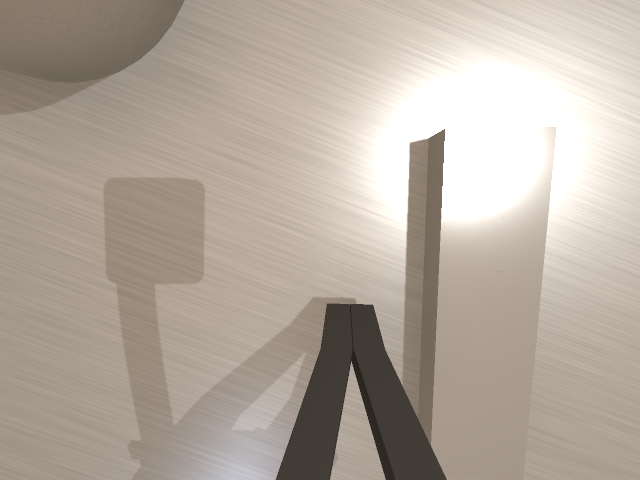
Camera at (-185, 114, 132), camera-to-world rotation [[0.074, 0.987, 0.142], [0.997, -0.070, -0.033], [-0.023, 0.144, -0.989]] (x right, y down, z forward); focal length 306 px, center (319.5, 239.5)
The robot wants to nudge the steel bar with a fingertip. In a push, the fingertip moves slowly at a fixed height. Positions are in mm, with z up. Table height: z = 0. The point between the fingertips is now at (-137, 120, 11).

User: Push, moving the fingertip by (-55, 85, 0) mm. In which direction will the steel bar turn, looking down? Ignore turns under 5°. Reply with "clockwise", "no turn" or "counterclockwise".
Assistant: clockwise
